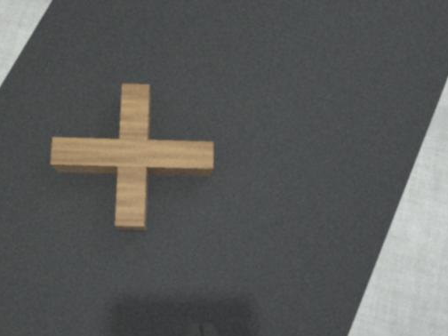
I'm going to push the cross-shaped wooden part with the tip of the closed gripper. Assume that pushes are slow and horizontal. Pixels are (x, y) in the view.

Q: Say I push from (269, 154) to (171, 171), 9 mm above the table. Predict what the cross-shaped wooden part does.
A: It slides, and turns clockwise by about 15° (seen from above).

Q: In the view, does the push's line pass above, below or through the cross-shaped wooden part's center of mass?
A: Below it

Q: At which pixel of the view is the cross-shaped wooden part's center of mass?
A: (134, 157)
